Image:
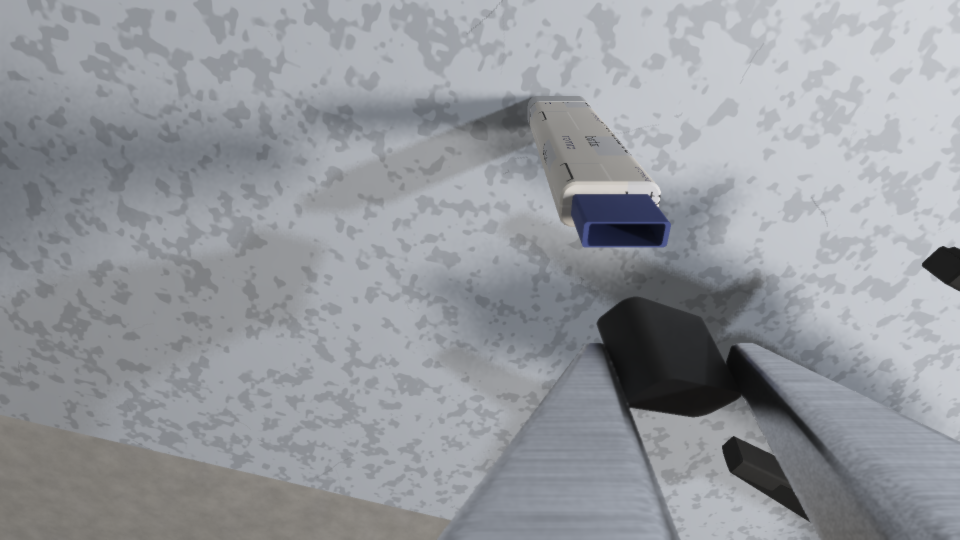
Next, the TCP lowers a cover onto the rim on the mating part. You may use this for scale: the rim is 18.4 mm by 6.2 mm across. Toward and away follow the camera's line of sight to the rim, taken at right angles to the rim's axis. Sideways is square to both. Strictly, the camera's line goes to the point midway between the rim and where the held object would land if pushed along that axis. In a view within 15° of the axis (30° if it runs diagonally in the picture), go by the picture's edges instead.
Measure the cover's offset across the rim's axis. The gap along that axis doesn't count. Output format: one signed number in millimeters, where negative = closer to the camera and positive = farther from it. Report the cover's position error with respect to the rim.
7.9
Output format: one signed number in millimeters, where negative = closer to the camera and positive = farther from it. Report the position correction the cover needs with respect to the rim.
-7.9
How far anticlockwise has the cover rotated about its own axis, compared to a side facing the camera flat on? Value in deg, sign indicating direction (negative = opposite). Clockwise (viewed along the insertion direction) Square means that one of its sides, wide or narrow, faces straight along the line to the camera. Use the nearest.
30.0
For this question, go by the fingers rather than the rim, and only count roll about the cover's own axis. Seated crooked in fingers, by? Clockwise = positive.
+33.6°
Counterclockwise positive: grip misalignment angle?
-33.6°
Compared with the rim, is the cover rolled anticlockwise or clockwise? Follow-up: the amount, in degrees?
Clockwise, 32.0°
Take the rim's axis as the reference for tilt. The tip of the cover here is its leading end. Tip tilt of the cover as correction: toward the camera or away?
As correction, the tip should be tilted 22.3° away from the camera.
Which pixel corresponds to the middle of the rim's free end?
(626, 234)
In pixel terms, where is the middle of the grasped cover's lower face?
(650, 321)
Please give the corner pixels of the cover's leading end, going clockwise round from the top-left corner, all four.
(589, 324), (630, 292), (708, 318), (667, 344)
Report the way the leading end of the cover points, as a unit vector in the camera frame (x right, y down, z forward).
[-0.16, -0.77, 0.62]
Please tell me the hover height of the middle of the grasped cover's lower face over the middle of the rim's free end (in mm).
19.2 mm
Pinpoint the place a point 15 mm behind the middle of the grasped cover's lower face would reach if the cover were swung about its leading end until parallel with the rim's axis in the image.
(677, 376)
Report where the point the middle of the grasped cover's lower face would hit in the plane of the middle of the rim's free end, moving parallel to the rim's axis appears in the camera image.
(625, 269)
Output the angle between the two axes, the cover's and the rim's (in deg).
22.5°
